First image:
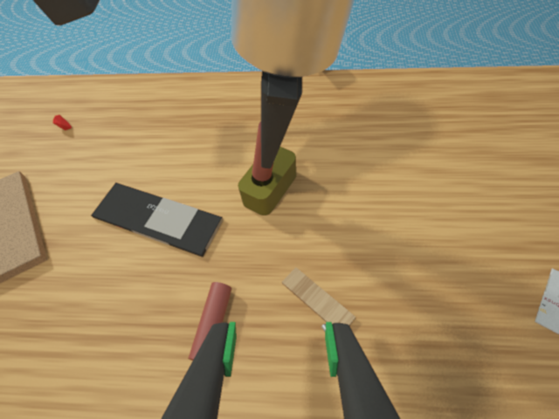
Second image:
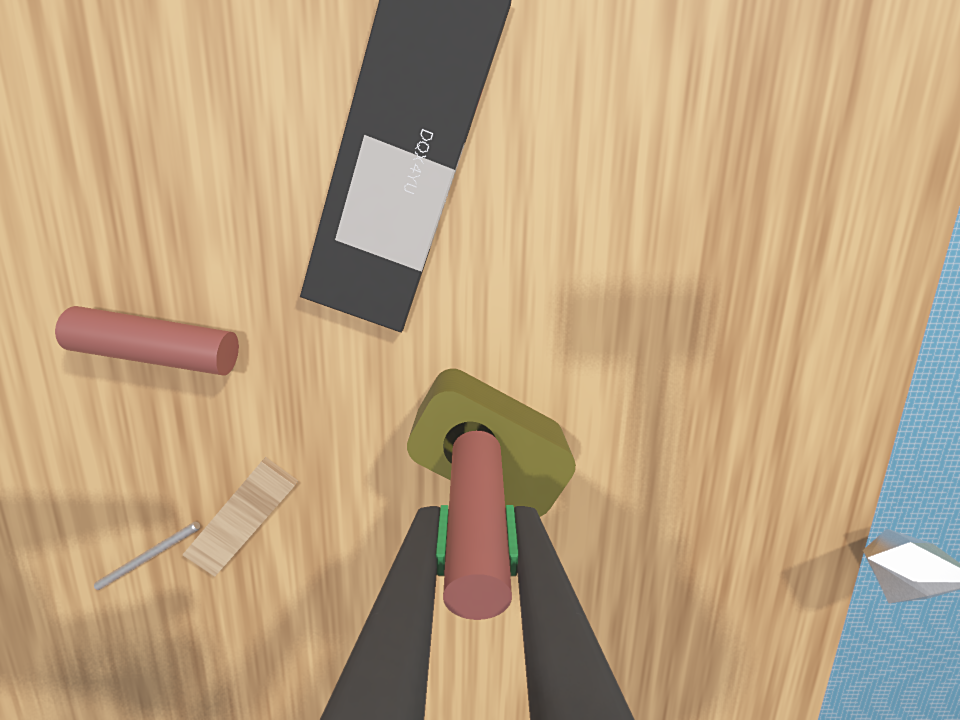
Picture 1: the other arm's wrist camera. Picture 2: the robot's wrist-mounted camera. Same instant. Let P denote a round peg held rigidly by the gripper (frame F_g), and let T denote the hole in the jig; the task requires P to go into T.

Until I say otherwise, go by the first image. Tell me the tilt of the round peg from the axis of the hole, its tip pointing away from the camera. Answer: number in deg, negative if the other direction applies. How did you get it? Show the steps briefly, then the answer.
Tip at [261, 173]
10 mm back along its center line: [262, 166]
If it were straight, that would be at [260, 166]
The difference has a component of 0.3 px nearer to the camera
At about 0.9 px/mm, that's 0.3 / 0.9 = 0.3 mm
Its back end leans asin(0.3 / 10) = 2° that way, so its tip points further from the camera
Final answer: 2

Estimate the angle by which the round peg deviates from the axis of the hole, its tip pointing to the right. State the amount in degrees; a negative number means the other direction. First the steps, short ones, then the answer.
Tip at [261, 173]
10 mm back along its center line: [262, 166]
If it were straight, that would be at [260, 166]
The difference has a component of 2.3 px to the right
At about 1.15 px/mm, that's 2.3 / 1.15 = 2.0 mm
Its back end leans asin(2.0 / 10) = 12° that way, so its tip points to the left
Final answer: -12

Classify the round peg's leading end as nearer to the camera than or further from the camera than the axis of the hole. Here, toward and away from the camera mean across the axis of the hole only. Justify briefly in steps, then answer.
The first image: tip at [261, 173], hole at [262, 177]
The second image: tip at [476, 450], hole at [470, 446]
Let g be the gap along the axis, d the offset away from the first image's camera, and s the offset to the right in the first image
s ≈ 0.2 mm
In the first image it looks 4.0 mm out along the axis: 0.6 g + 0.8 d = 4.0
In the second image it looks 2.3 mm across the axis (right is positive): 0.97 d + 0.22 s = 2.3
Solving: g = 3.6 mm, d = 2.3 mm
Final answer: further
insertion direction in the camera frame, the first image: [0.06, 0.53, 0.85]
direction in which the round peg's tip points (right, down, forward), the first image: [-0.15, 0.52, 0.84]
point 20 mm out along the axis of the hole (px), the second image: [469, 474]
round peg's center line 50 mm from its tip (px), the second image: [477, 568]
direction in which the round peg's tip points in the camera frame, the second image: [0.00, -0.46, 0.89]
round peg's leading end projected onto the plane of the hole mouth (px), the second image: [476, 446]
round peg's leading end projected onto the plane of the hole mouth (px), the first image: [262, 175]
